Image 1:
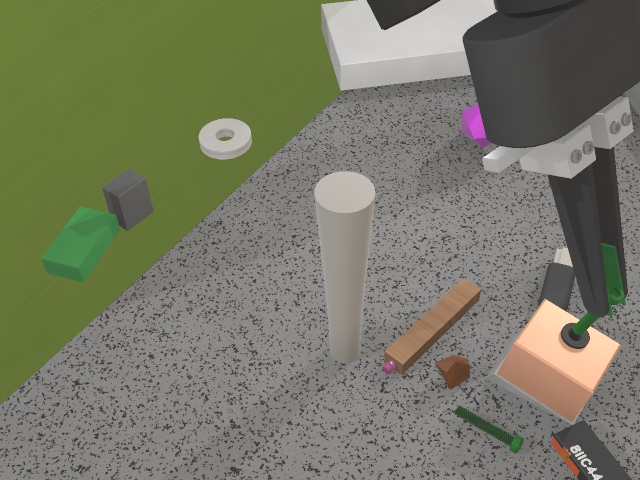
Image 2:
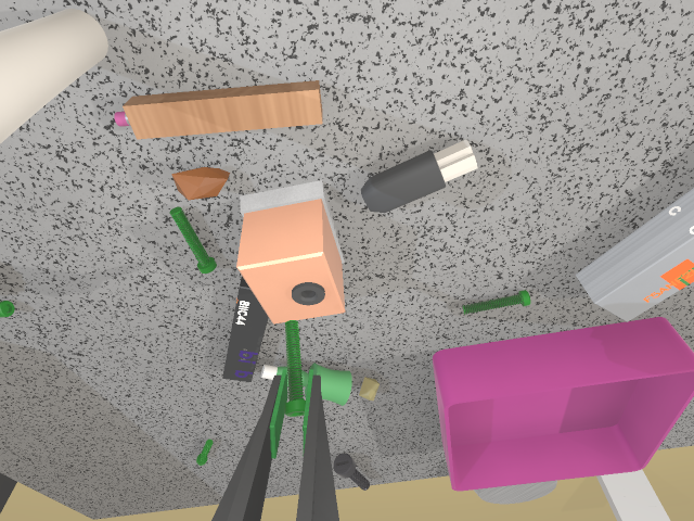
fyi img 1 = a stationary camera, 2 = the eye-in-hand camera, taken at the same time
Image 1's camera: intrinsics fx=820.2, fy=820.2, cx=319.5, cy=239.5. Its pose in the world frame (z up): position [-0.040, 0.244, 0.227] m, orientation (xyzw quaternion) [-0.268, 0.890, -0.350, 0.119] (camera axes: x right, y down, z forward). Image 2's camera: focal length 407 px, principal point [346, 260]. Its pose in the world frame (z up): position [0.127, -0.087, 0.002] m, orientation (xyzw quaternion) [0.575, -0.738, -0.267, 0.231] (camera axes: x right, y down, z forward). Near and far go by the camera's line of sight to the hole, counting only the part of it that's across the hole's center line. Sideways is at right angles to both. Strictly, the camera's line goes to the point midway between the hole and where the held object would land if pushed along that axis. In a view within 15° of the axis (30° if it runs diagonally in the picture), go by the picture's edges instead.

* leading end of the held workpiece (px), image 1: [577, 330]
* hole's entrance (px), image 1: [575, 334]
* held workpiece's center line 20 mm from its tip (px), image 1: [597, 311]
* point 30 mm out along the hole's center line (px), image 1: [596, 303]
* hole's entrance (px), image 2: [308, 295]
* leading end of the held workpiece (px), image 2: [291, 322]
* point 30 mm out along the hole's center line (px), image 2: [308, 357]
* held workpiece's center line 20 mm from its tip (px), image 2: [294, 368]
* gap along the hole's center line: 13 mm
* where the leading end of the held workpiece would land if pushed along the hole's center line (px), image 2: [292, 298]
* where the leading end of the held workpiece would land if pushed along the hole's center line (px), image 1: [569, 343]
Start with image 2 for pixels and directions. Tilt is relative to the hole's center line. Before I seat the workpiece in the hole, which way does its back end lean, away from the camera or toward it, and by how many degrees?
Away from the camera, by 7 degrees.
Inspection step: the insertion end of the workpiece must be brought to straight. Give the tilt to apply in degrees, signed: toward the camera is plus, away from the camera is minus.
-7°
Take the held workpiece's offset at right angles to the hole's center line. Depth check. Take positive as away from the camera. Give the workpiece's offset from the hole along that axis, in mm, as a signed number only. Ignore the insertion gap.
+2
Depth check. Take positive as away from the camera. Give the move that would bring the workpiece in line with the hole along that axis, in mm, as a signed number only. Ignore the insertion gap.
-2
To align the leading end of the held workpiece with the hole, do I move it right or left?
right
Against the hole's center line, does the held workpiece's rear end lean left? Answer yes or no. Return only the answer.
no
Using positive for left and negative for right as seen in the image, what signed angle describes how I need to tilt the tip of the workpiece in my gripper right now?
-5°
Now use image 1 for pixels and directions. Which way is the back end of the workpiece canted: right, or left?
It's canted right.
